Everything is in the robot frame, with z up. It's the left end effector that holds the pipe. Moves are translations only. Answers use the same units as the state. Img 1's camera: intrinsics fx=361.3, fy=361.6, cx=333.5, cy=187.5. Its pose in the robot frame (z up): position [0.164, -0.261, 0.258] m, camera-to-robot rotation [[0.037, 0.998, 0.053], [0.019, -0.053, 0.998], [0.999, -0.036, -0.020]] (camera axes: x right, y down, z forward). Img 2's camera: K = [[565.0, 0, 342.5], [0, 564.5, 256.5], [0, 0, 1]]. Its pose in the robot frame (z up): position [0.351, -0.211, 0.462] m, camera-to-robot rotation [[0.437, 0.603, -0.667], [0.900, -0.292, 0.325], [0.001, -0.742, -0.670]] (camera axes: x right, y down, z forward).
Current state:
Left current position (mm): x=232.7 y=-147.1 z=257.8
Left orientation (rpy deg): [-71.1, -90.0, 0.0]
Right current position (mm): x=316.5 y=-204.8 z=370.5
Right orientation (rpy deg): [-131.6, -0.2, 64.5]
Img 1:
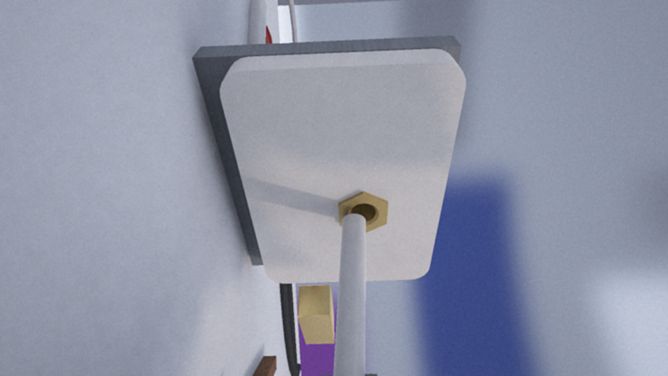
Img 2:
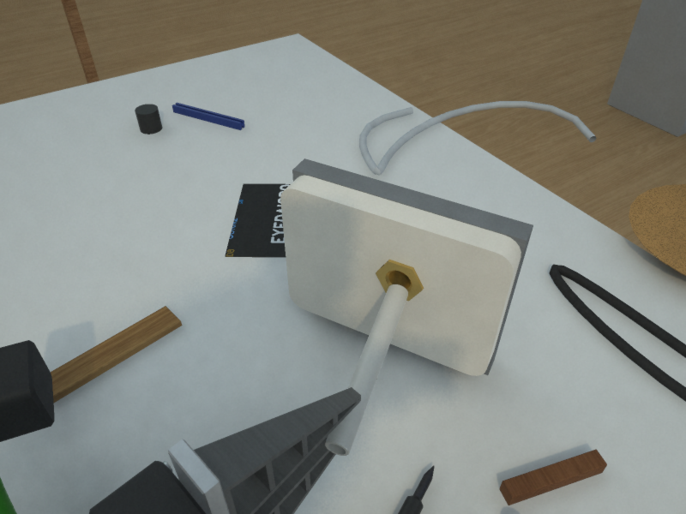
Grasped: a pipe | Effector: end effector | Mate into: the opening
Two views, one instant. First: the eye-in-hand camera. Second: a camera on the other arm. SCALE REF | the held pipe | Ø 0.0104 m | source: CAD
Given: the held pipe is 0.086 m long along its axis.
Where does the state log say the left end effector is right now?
x=232.7 y=-147.1 z=257.8
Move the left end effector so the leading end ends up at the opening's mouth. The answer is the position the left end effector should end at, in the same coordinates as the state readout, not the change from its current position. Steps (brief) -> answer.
Now at x=232.7 y=-147.1 z=257.8
Move by x=-2.4 y=1.3 z=4.2
x: 232.7 - 2.4 = 230.3
y: -147.1 + 1.3 = -145.8
z: 257.8 + 4.2 = 262.0
So: x=230.3 y=-145.8 z=262.0
